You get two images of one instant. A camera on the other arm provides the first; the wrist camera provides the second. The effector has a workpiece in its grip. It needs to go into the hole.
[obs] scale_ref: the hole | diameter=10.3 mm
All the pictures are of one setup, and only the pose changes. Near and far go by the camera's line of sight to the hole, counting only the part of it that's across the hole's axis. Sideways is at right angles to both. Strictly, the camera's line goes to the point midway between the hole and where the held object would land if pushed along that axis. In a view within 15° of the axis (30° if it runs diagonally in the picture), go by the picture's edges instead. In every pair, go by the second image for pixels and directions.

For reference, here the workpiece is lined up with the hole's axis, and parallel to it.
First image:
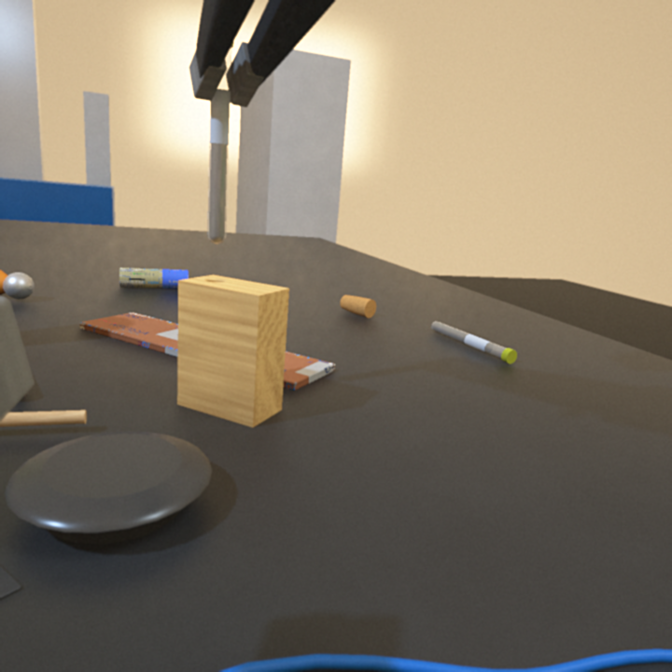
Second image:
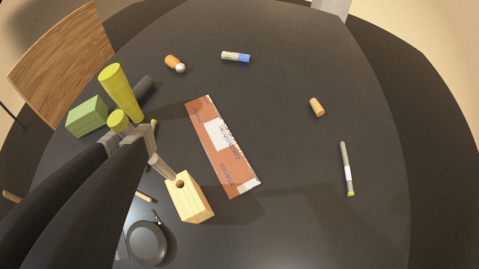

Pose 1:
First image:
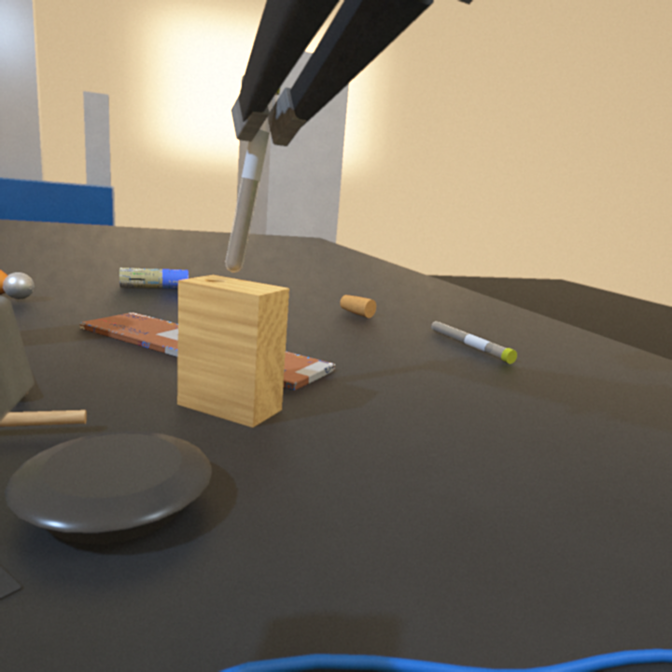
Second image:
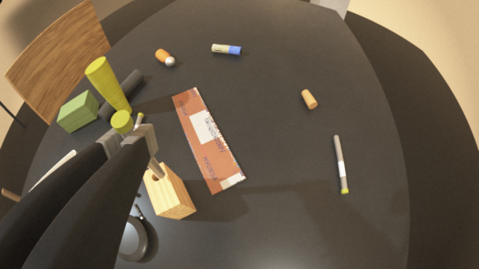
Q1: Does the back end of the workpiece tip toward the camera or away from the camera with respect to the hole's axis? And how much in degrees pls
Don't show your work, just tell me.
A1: toward, 9 deg
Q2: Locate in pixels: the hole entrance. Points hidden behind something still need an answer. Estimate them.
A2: (156, 176)
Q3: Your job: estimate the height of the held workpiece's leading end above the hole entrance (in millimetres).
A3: 4.5 mm

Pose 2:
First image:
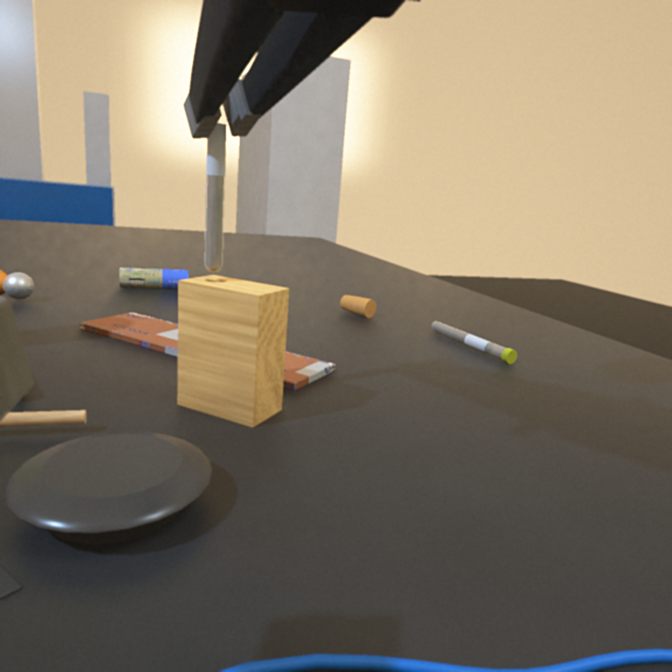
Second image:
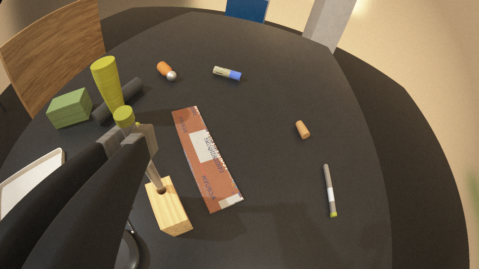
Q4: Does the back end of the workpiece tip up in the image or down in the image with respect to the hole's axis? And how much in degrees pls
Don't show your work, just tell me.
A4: 0 deg
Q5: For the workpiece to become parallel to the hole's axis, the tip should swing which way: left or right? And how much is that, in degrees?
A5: 0 deg
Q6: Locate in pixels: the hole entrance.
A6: (161, 189)
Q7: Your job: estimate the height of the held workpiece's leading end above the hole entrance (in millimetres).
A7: 4.2 mm

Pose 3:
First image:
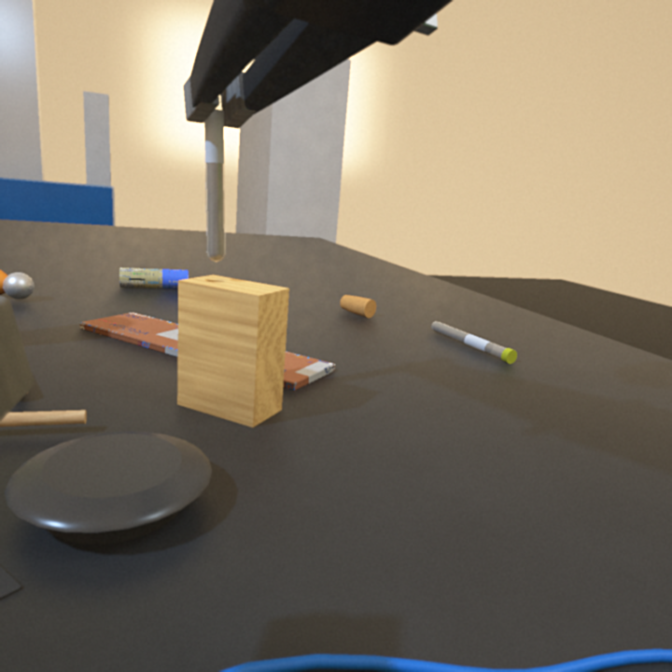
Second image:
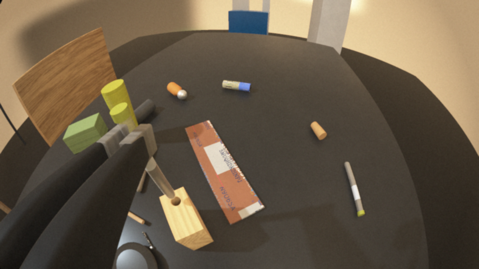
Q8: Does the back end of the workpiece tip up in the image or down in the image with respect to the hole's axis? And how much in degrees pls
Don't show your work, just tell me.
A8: up, 2 deg
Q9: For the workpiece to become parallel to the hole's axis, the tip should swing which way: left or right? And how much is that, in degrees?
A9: left, 2 deg
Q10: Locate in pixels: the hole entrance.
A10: (175, 200)
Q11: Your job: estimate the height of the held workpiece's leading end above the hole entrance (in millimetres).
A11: 10.1 mm

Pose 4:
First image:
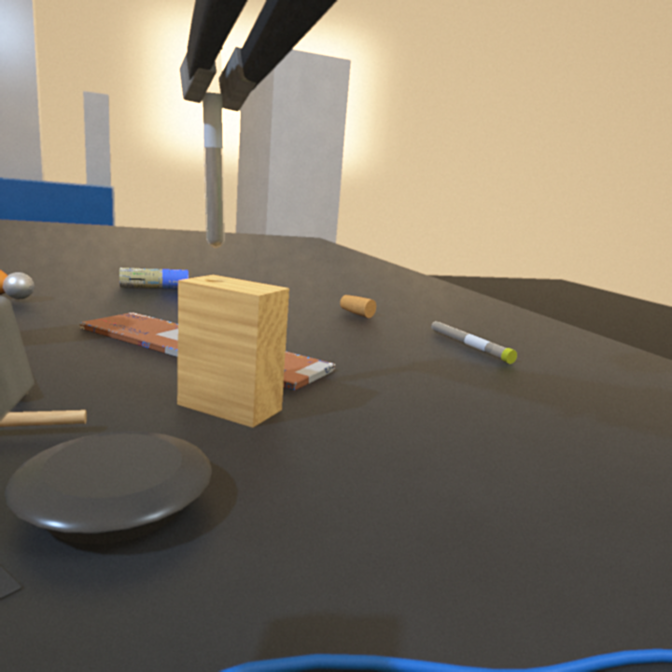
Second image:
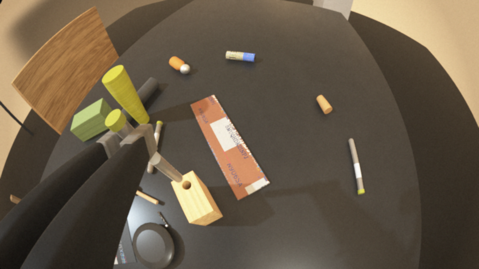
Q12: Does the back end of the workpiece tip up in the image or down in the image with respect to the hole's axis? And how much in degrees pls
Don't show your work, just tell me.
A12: 0 deg
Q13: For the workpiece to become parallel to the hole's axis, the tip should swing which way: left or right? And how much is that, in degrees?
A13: left, 3 deg
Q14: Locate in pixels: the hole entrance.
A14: (186, 184)
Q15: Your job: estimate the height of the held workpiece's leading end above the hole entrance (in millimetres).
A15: 17.3 mm
